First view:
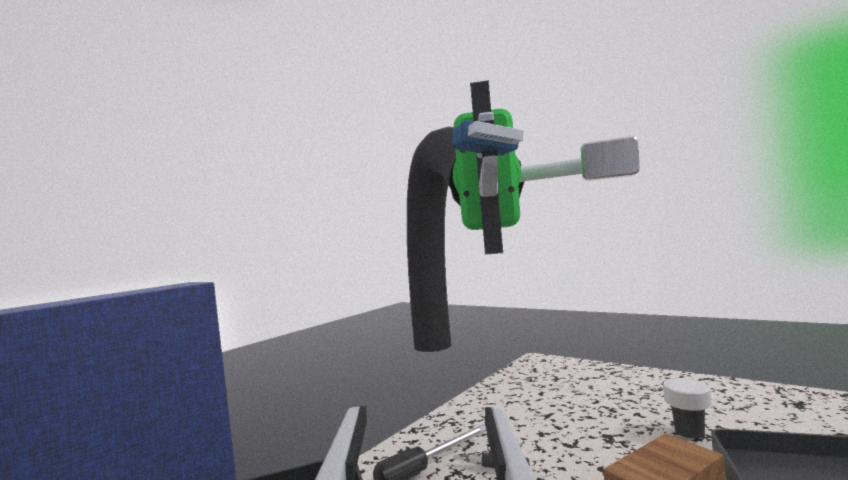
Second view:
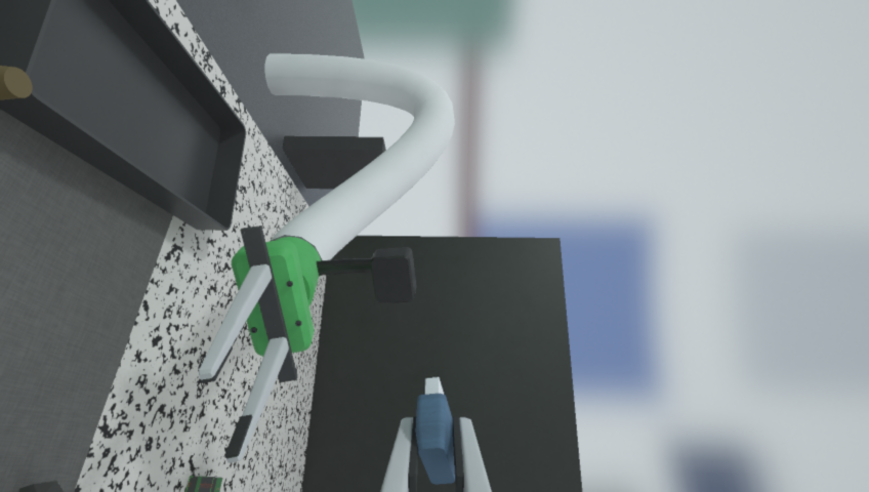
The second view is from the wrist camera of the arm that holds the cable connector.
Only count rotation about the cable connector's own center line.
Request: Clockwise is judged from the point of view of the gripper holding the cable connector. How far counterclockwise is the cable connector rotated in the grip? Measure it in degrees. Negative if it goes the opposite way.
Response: 10.8

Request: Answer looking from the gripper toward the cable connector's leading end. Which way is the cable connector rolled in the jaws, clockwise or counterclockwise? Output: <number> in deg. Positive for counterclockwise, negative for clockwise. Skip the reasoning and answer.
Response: 10.8

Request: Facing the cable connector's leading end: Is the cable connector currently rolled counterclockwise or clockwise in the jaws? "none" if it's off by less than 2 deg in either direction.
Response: Clockwise

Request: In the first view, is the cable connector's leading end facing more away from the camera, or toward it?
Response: Toward

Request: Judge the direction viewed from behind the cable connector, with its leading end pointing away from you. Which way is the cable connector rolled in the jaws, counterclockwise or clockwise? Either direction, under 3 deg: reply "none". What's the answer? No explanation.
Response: Counterclockwise
